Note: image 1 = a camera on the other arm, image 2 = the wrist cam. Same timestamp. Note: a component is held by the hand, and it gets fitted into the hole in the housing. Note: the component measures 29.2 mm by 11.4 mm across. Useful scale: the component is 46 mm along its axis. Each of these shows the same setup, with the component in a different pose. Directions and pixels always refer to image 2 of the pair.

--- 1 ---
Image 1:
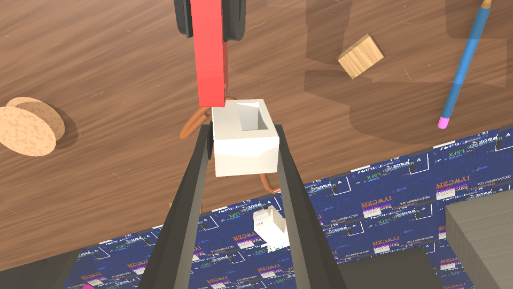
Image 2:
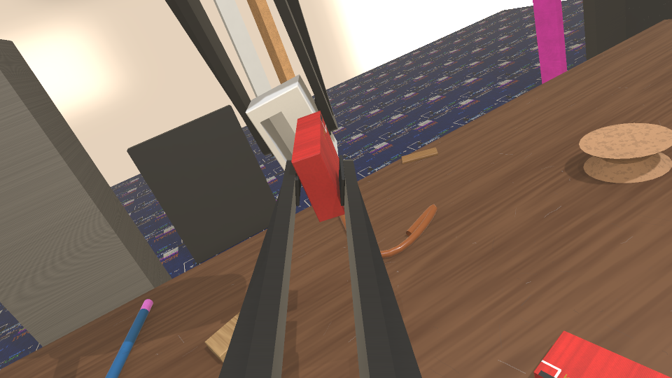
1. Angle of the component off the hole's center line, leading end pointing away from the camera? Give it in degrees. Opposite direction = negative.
0
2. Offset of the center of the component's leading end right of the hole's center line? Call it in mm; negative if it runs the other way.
16.7

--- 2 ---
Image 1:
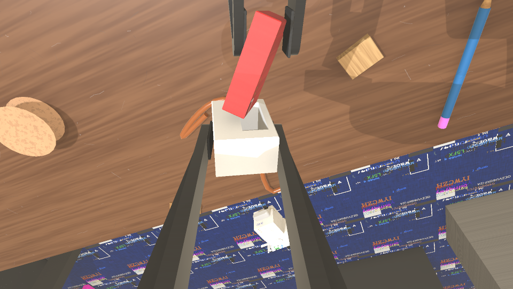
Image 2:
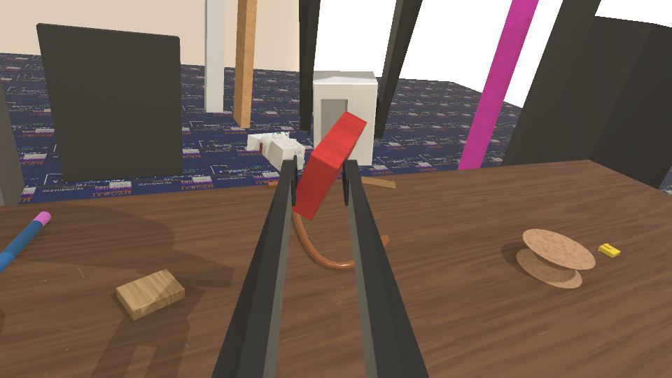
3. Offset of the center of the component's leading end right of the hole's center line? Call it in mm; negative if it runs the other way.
4.5

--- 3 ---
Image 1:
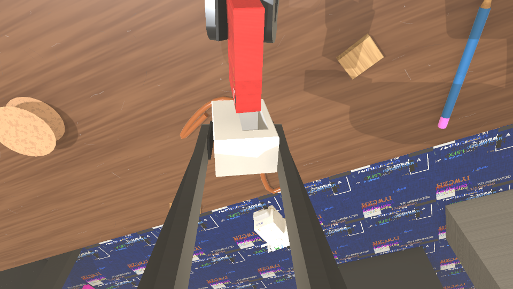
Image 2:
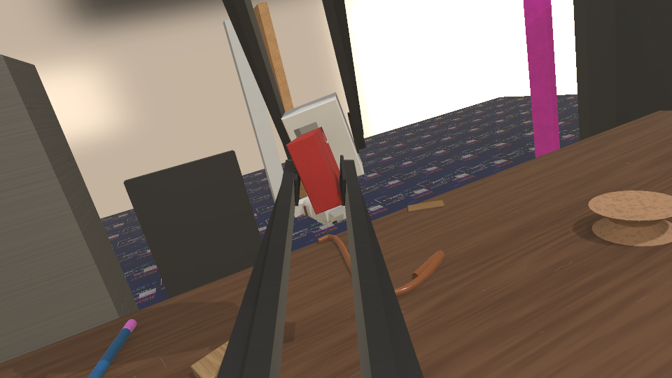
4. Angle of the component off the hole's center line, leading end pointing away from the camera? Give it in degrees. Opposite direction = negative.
9
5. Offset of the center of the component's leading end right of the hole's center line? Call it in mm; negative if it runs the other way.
3.7

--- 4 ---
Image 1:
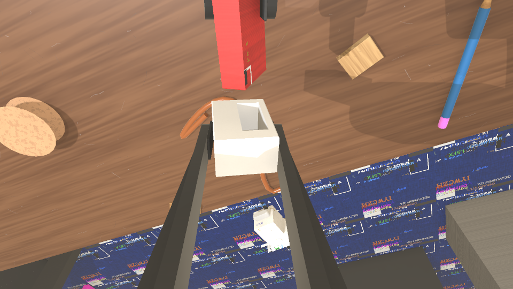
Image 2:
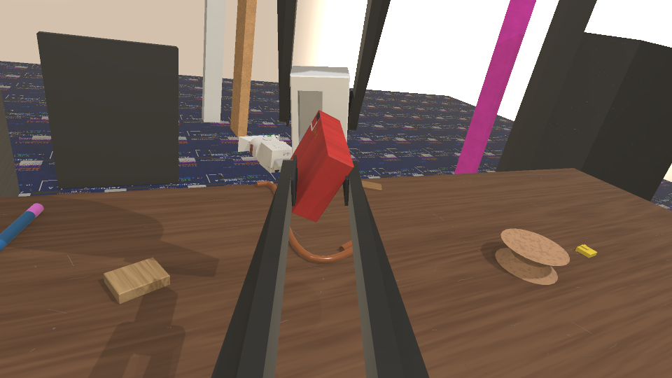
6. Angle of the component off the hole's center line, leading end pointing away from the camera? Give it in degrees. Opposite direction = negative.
-2
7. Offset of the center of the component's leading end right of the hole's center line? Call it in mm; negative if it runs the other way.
2.6

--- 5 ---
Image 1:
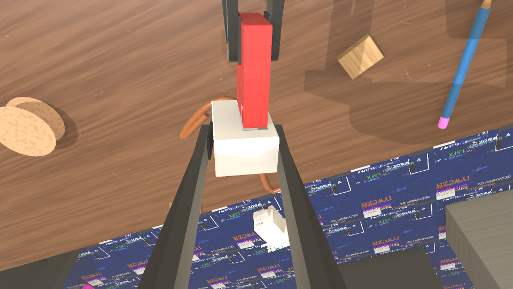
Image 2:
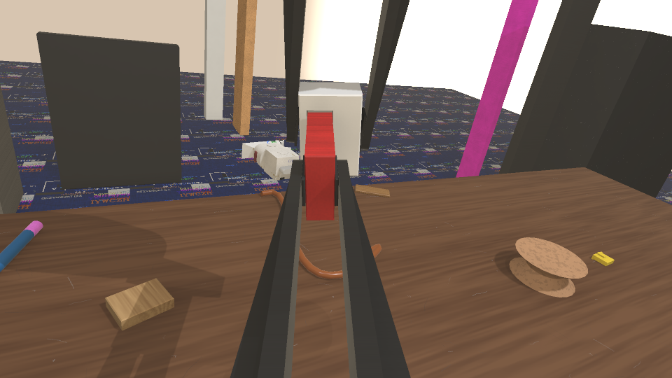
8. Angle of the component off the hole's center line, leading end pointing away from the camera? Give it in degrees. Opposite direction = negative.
0
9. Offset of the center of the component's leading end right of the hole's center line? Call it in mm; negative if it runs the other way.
0.0

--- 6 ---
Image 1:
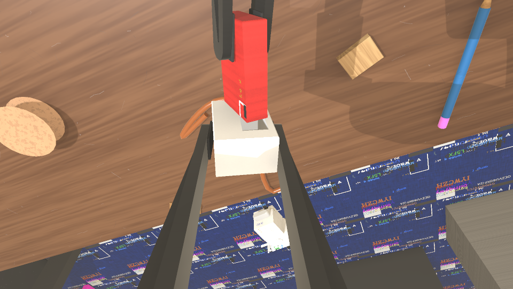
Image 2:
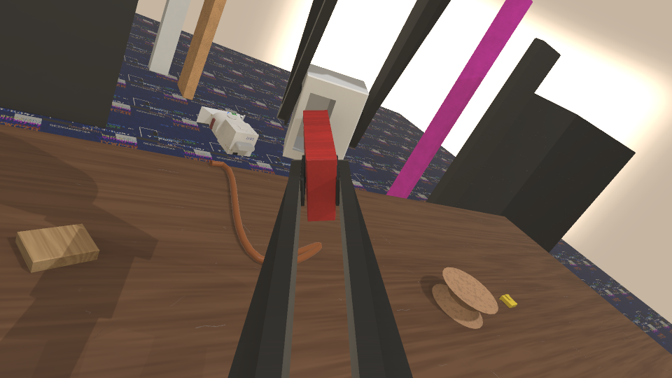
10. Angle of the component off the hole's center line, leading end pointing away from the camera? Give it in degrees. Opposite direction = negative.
-2
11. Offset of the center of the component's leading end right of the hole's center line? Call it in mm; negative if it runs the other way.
0.7
